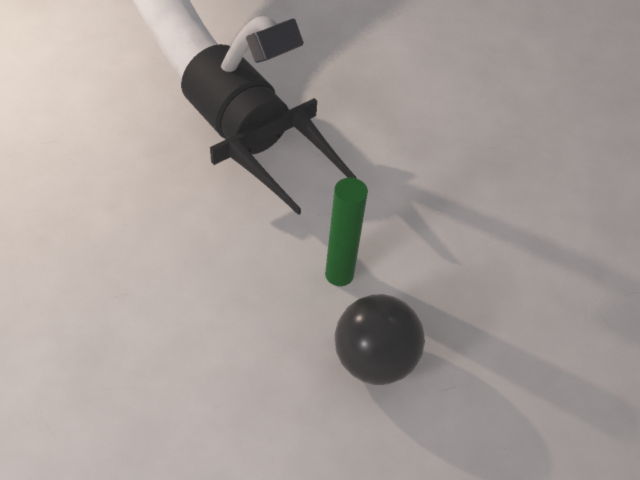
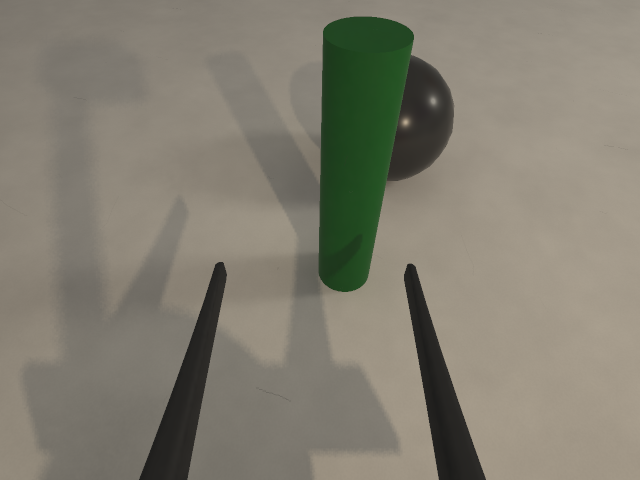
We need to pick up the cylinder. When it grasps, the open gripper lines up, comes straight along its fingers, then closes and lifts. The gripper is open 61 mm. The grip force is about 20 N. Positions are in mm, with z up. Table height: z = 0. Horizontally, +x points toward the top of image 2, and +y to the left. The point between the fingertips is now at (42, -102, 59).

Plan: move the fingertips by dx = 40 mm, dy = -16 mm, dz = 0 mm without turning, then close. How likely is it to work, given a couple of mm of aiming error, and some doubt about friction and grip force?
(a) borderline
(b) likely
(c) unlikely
a

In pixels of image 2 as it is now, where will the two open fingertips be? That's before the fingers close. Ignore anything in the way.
(281, 189) and (431, 191)

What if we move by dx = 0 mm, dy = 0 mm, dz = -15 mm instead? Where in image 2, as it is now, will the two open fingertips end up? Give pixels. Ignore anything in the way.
(232, 292) and (397, 294)

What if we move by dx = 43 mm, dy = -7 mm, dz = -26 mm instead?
(266, 226) and (397, 228)

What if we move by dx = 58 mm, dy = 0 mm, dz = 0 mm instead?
(246, 162) and (386, 163)

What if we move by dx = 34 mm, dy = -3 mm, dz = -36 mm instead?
(257, 254) and (387, 256)

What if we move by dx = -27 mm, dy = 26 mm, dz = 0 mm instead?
(119, 342) and (328, 343)

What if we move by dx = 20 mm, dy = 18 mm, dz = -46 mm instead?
(210, 292) and (341, 293)

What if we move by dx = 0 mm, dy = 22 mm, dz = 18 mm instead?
(140, 232) and (343, 234)

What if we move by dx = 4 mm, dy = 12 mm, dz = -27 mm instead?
(208, 300) and (361, 302)
